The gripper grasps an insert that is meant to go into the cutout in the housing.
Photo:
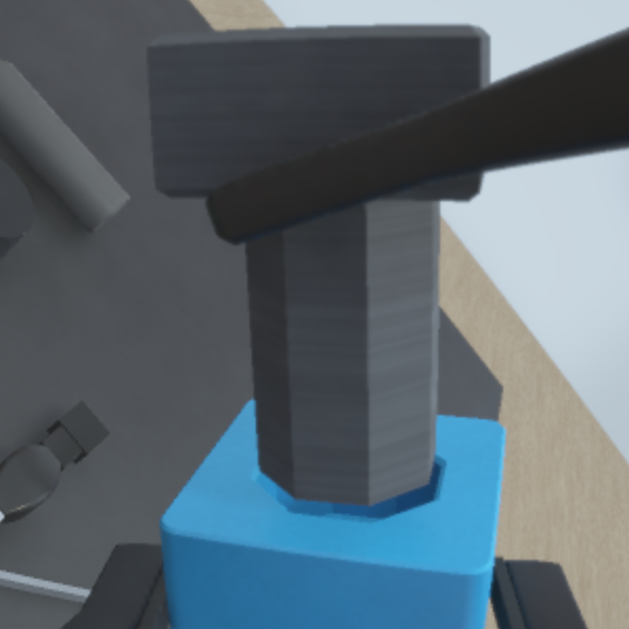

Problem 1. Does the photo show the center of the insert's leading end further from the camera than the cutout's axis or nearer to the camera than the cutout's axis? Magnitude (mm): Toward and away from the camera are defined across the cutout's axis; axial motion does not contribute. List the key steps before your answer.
Tip at (348,460), cutout at (350,469)
Gap along the axis ≈ 4.8 mm
Pushed straight in, it lands at (347,497)
Its miss has a component of 27.7 px nearer to the camera
Scale that way ≈ 4.25 px/mm
Offset = 27.7 / 4.25 = 6.5 mm
Final answer: 6.5 mm nearer

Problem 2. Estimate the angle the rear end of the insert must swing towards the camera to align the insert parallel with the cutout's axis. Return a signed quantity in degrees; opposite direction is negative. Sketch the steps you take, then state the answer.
If it were straight, the insert would be seen about 61° from end-on
It's seen about 62° from end-on
Its rear end leans 62 - 61 = 1° further from the camera, so its tip points nearer to the camera
Final answer: 1

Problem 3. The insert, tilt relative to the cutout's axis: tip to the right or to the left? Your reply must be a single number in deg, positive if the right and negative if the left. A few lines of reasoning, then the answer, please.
Tip at (348,460)
30 mm back along its center line: (343,192)
If it were straight, that would be at (354,192)
The difference has a component of 10.6 px to the left
At about 10.03 px/mm, that's 10.6 / 10.03 = 1.1 mm
Its rear end leans asin(1.1 / 30) = 2° that way, so its tip points to the right
Final answer: 2
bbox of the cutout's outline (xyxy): [258, 429, 440, 518]
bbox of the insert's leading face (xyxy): [261, 423, 434, 504]
